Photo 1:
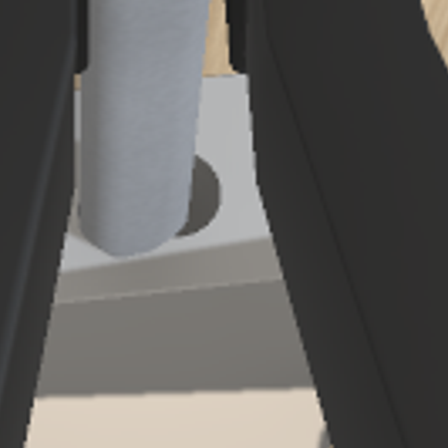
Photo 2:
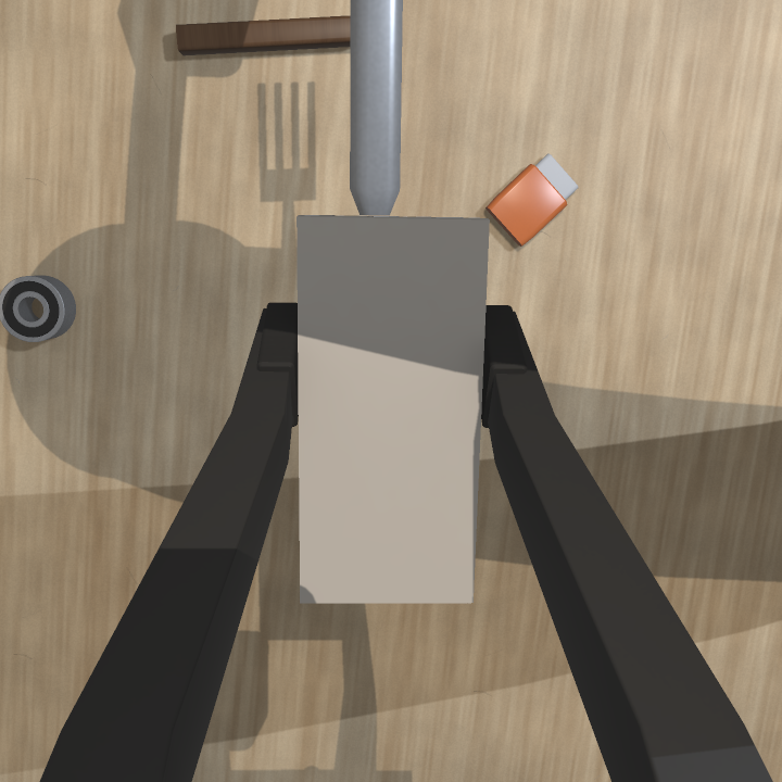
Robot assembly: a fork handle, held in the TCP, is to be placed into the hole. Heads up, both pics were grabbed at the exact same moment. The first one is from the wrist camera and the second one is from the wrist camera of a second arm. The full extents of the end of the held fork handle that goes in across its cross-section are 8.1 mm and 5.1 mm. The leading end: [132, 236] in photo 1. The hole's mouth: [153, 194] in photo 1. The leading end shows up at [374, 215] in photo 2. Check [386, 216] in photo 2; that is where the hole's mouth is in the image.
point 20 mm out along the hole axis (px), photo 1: [163, 73]
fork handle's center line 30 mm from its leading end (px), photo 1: [142, 47]
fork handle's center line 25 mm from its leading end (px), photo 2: [376, 50]
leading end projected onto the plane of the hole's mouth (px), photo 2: [374, 216]
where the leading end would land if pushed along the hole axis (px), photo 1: [131, 237]

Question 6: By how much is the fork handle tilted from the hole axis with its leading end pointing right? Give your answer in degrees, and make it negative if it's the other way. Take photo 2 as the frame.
0.2

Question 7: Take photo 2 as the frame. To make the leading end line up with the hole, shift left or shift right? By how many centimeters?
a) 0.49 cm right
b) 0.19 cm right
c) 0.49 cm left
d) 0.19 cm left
b

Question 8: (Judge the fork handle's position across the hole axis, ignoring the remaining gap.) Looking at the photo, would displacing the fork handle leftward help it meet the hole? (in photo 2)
No

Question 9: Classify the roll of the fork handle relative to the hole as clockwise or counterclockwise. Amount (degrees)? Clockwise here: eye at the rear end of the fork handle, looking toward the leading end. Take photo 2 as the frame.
counterclockwise, 7.4°

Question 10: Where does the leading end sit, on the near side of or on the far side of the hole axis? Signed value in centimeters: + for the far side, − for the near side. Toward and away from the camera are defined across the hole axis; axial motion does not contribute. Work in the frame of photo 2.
-0.32

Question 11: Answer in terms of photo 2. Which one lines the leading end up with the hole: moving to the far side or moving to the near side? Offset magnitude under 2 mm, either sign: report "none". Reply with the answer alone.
far side

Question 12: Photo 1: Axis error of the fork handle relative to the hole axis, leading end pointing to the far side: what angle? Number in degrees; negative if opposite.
-0.2
